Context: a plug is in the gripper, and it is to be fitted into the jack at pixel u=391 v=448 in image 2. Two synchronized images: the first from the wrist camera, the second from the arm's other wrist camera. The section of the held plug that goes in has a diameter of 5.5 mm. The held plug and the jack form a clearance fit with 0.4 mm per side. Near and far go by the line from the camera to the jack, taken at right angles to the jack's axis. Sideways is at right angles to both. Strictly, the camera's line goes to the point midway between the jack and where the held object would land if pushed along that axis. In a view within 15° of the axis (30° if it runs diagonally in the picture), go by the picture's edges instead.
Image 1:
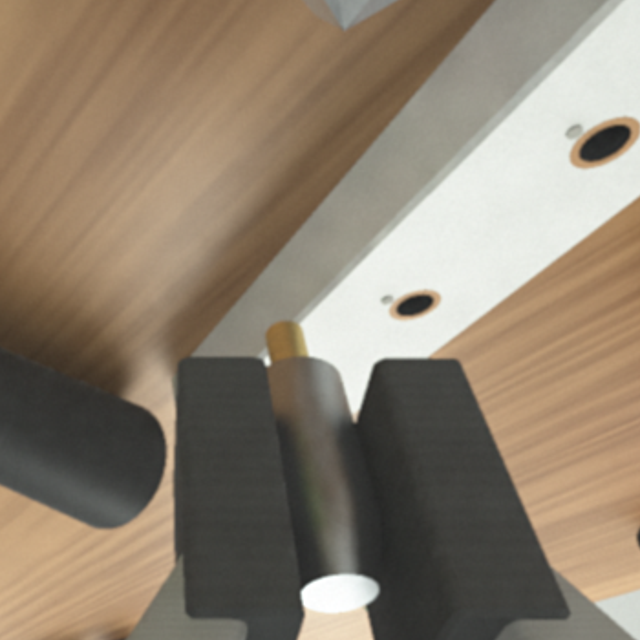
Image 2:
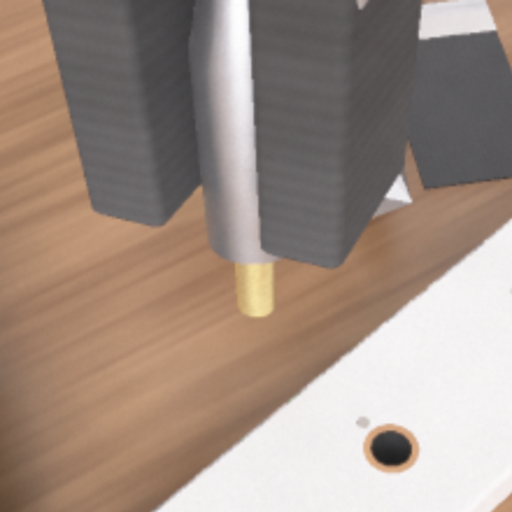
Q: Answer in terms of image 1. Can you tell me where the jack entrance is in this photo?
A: (414, 305)

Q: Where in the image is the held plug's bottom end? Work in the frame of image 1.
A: (283, 330)

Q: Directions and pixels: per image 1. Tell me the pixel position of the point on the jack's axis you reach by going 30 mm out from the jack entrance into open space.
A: (484, 478)

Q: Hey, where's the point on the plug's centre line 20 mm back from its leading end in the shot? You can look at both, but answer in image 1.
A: (307, 443)

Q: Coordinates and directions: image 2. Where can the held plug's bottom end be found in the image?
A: (256, 309)

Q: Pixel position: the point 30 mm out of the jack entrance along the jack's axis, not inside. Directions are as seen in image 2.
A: (429, 303)

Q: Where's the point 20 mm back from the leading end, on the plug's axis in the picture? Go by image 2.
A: (250, 165)

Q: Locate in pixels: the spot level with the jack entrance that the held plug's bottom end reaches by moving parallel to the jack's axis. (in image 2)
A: (258, 348)

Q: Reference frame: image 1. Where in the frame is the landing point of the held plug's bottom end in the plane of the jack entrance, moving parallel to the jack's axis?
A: (271, 284)

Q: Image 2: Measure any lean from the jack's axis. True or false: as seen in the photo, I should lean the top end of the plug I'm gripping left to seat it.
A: False

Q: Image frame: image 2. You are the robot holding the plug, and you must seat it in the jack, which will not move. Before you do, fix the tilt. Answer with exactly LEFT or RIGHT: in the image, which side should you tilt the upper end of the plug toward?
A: RIGHT

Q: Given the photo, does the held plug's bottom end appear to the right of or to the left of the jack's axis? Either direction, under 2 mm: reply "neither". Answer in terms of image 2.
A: Left

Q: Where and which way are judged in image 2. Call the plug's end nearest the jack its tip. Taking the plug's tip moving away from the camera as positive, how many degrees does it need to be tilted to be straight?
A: 12.9°

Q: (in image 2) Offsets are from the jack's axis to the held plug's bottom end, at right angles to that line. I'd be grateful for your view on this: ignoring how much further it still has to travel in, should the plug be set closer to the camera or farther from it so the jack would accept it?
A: closer
